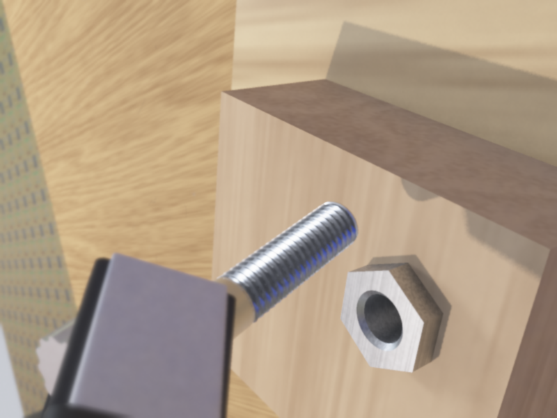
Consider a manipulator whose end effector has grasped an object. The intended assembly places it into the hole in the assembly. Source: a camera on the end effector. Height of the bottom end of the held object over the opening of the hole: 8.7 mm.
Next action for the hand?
Tilt the object's tail end 15° up in the image and 3° away from the camera, pivoting on its tip. Shift the object 18 mm down in the image and 10 mm away from the camera. Then slide it straight in.
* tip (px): (338, 222)
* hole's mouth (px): (378, 320)
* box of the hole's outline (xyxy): [360, 295, 398, 345]
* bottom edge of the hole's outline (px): (388, 345)
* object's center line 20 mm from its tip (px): (256, 284)
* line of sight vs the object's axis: 46°
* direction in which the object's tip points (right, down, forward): [0.64, -0.42, 0.65]
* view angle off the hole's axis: 49°
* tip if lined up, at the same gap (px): (343, 336)
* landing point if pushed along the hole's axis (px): (376, 211)
